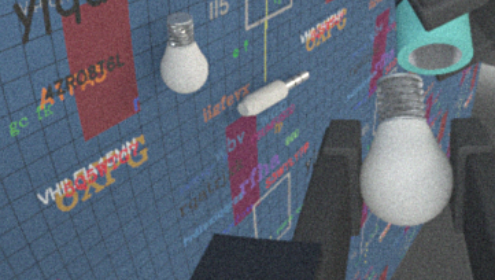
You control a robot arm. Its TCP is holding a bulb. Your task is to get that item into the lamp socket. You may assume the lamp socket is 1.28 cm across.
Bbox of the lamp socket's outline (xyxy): [408, 43, 462, 69]
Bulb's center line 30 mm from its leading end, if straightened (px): (403, 195)

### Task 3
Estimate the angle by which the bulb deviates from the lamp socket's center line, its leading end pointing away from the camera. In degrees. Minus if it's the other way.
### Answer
-6.9

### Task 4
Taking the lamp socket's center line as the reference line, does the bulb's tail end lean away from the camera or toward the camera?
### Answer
Away
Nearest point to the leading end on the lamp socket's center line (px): (435, 60)
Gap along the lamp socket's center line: 1 mm
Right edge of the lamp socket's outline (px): (462, 55)
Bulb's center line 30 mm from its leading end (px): (407, 198)

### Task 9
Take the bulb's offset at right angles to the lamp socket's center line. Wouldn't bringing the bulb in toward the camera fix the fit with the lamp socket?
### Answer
Yes

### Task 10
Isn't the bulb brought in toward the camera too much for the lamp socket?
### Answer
No
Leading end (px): (399, 80)

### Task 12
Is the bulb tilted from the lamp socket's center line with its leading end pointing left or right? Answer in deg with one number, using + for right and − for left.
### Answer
-1.4

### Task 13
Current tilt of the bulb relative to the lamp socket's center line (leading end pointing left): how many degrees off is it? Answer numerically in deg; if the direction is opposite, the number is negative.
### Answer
1.4
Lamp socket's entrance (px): (435, 57)
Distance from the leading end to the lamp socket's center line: 13 mm
